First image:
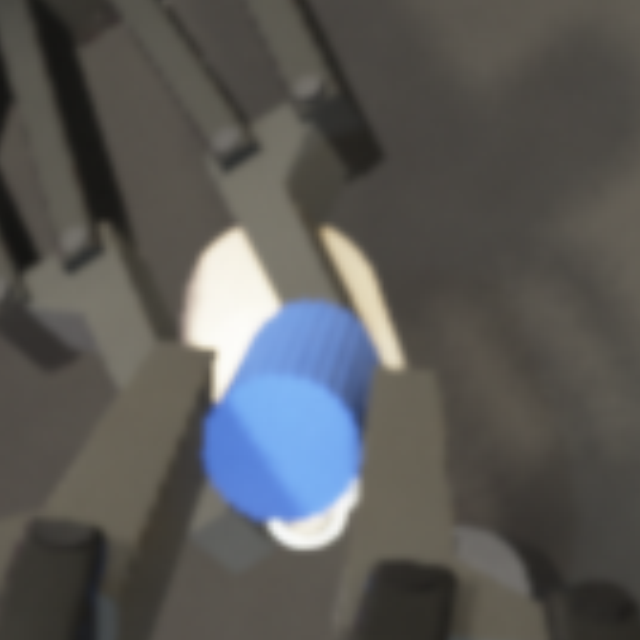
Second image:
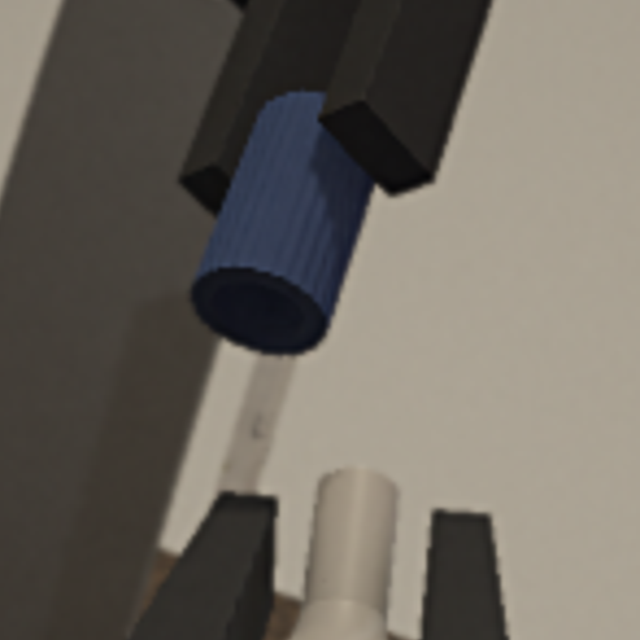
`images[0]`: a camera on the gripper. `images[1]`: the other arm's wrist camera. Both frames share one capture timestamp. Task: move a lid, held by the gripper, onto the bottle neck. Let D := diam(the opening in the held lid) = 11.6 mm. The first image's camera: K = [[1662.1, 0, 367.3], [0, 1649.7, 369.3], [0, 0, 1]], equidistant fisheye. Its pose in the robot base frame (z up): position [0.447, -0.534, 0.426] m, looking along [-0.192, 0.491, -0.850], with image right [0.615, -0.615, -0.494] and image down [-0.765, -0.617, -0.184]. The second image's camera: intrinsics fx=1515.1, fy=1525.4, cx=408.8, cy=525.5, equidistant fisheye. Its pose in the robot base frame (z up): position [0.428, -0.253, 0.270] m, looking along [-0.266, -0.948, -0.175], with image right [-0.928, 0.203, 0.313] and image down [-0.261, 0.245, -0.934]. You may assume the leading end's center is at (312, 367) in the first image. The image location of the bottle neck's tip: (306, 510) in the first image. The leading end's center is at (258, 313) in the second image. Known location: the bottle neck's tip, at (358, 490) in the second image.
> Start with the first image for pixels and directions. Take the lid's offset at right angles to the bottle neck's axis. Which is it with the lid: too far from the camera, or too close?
Too close to the camera, 23.3 mm.
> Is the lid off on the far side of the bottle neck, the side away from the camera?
No
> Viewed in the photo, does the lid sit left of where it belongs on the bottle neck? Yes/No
No
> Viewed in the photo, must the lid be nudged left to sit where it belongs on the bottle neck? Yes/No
Yes
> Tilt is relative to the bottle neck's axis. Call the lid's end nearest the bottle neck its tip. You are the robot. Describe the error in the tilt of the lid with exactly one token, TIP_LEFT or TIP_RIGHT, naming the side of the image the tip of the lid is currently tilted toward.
TIP_RIGHT
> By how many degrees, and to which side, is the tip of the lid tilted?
9° to the right
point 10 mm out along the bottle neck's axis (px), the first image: (310, 540)
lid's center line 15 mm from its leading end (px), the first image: (297, 408)
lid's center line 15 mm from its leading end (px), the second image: (292, 217)
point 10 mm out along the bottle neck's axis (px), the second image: (366, 425)
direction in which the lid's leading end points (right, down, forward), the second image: [-0.23, 0.86, -0.47]
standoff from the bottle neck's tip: 10.6 mm
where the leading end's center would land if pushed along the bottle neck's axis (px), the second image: (245, 383)
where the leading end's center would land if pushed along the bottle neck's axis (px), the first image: (308, 342)
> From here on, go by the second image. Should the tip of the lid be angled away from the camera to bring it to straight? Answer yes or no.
no
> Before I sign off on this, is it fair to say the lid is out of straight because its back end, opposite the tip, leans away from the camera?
No
